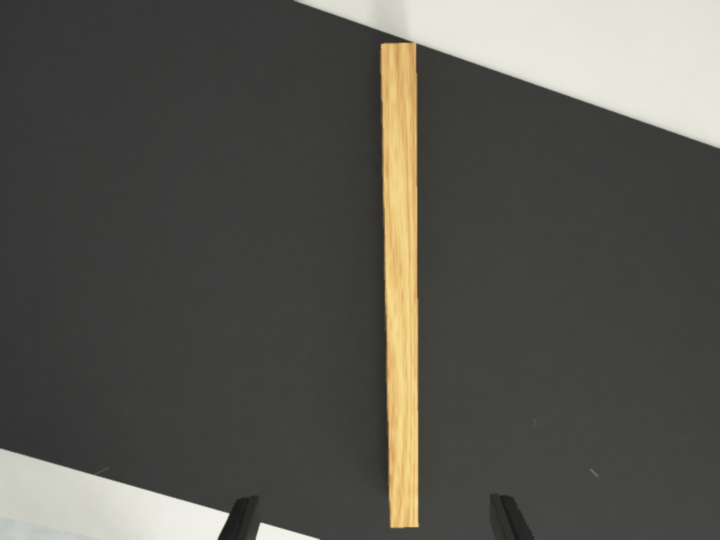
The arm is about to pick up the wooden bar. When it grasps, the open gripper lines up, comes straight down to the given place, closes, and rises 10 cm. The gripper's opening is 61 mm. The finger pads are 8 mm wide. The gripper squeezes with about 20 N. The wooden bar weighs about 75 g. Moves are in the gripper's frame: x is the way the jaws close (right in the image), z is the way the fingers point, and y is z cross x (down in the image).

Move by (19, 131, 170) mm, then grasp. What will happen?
It's held firmly, and lifts cleanly.

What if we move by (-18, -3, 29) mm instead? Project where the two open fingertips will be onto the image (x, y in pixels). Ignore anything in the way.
(221, 439) and (413, 437)
